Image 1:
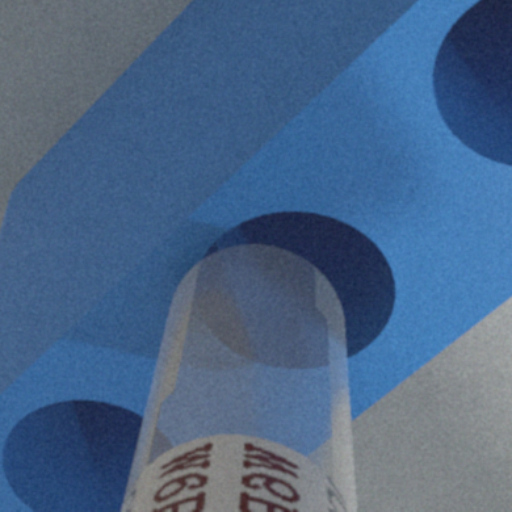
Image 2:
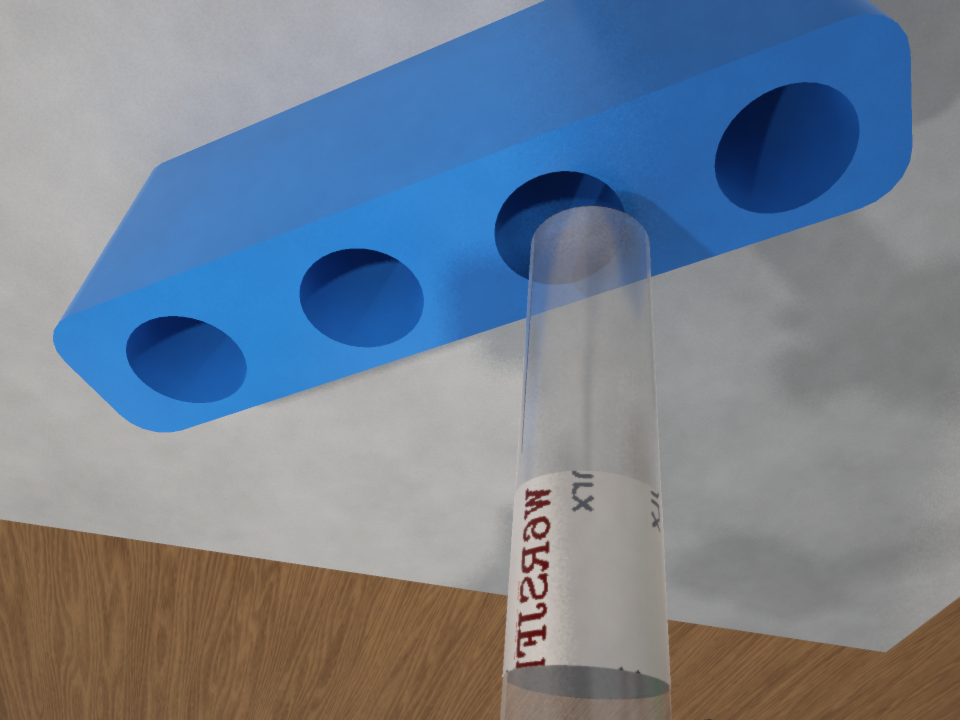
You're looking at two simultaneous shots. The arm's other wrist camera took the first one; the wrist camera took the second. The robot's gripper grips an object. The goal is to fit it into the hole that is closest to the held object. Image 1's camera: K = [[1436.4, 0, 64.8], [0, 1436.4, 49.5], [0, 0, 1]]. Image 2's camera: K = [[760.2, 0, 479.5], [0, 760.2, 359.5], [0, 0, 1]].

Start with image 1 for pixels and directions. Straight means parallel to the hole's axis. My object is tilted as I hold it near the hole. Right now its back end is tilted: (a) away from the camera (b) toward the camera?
b
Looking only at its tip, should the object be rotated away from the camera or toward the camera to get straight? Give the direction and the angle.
Toward the camera, 17°
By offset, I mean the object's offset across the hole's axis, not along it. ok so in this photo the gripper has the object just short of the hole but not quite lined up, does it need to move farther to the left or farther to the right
farther to the right
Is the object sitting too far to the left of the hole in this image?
Yes
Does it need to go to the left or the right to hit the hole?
right
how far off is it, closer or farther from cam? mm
farther, 2.3 mm
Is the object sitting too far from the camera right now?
Yes
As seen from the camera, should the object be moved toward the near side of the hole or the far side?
near
